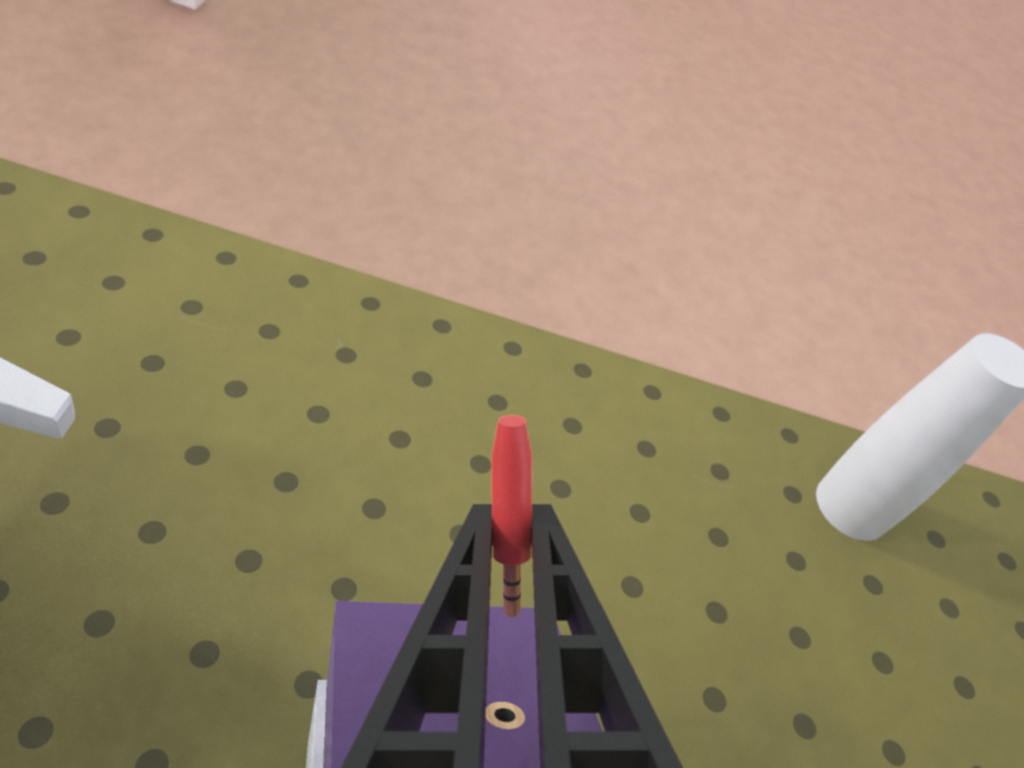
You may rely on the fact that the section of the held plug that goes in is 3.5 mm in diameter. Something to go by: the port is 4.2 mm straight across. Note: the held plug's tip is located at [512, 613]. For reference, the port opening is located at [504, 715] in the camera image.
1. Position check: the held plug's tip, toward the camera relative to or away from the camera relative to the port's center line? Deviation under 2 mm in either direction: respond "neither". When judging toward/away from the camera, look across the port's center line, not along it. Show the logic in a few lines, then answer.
Tip at [512, 613], port at [504, 715]
Gap along the axis ≈ 11.1 mm
Pushed straight in, it lands at [503, 660]
Its miss has a component of 53.0 px away from the camera
Scale that way ≈ 3.11 px/mm
Offset = 53.0 / 3.11 = 17.0 mm
Final answer: away
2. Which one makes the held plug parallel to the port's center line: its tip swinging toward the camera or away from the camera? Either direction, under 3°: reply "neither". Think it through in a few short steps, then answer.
If it were straight, the held plug would be seen about 60° from end-on
It's seen about 53° from end-on
Its back end leans 60 - 53 = 7° toward the camera, so its tip points away from the camera
Final answer: toward
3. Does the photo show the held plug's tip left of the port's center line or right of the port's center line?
left
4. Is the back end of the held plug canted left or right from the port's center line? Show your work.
Tip at [512, 613]
30 mm back along its center line: [512, 482]
If it were straight, that would be at [535, 477]
The difference has a component of 22.2 px left
At about 5.2 px/mm, that's 22.2 / 5.2 = 4.3 mm
Its back end leans asin(4.3 / 30) = 8° that way, so its tip points right
Final answer: left
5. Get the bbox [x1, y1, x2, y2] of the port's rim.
[493, 708, 515, 722]
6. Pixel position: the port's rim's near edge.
[503, 722]
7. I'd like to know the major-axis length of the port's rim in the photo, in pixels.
22 px
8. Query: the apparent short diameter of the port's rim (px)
14 px
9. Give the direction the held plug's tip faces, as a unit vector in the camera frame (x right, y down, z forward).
[0.00, 0.93, 0.36]
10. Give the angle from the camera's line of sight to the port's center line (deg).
53°
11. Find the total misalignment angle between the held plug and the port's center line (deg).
11°
